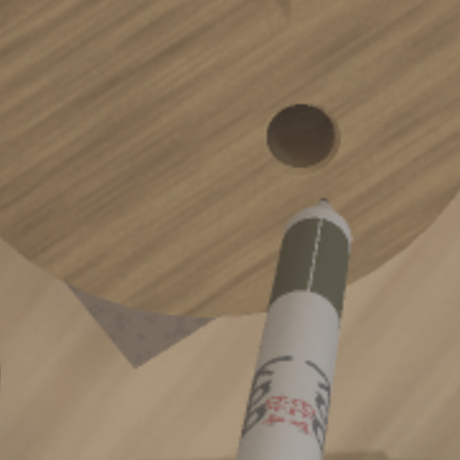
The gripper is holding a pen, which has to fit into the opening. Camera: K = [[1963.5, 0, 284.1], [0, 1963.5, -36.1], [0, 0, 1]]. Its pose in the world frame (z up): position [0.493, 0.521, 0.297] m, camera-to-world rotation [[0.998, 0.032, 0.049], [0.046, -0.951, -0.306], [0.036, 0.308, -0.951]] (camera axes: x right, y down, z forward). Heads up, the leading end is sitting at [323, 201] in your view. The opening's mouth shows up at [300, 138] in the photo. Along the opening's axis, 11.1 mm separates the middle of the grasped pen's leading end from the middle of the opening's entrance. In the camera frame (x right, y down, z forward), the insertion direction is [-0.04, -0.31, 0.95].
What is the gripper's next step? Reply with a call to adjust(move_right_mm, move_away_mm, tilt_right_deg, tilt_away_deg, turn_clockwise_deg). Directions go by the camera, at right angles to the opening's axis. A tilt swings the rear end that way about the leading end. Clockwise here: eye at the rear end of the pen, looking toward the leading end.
adjust(-2.1, -4.8, 7, 2, 0)

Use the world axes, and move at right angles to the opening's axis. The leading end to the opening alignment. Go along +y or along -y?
+y

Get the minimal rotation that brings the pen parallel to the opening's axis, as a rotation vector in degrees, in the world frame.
[1, 7, 0]

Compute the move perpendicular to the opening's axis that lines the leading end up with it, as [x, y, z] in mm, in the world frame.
[-2.8, 4.4, 0.0]
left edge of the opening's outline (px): [266, 142]
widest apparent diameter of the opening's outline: 69 px
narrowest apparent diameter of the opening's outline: 63 px
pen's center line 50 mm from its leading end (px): [292, 383]
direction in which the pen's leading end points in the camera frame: [0.09, -0.29, 0.95]
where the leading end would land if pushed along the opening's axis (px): [319, 167]
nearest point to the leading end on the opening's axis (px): [304, 170]
